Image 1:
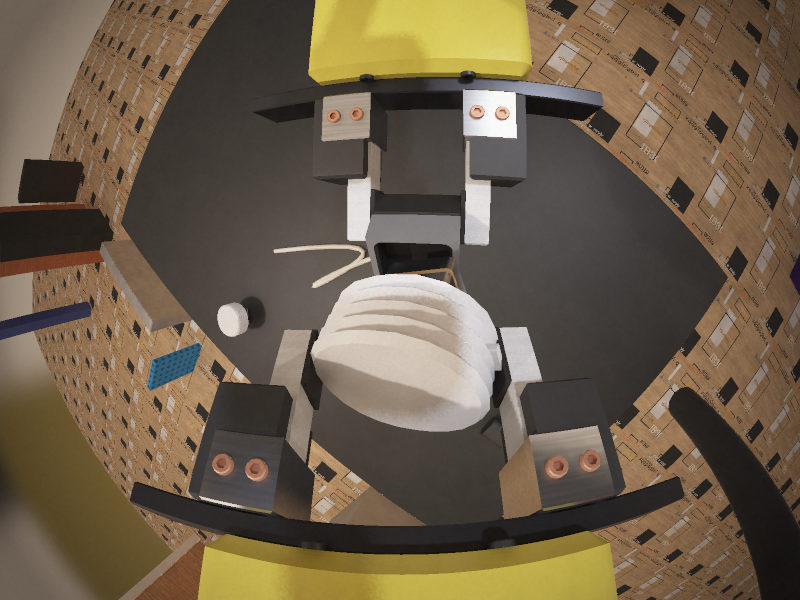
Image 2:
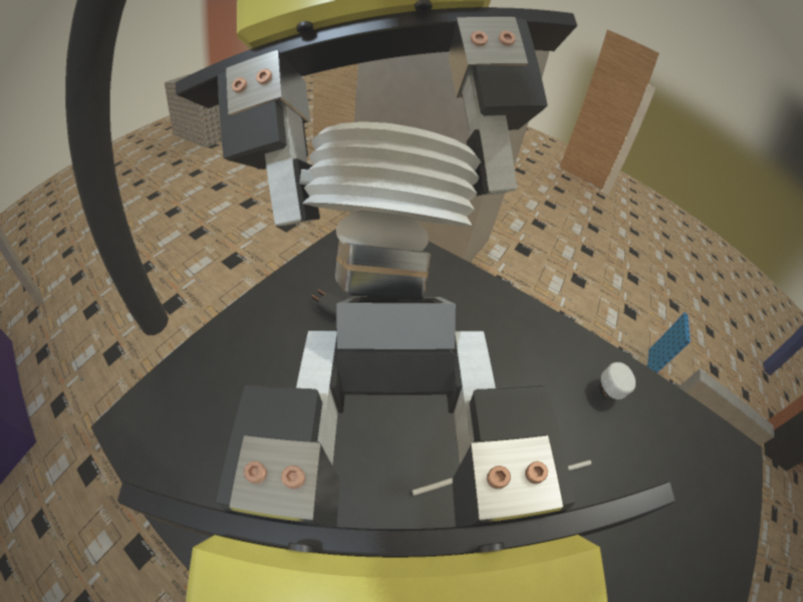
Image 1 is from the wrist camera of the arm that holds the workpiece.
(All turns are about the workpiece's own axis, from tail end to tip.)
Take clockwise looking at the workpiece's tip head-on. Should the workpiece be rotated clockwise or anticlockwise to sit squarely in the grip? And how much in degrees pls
21.0° anticlockwise
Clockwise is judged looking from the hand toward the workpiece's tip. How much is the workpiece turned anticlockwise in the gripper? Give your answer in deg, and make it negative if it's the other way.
+21.0
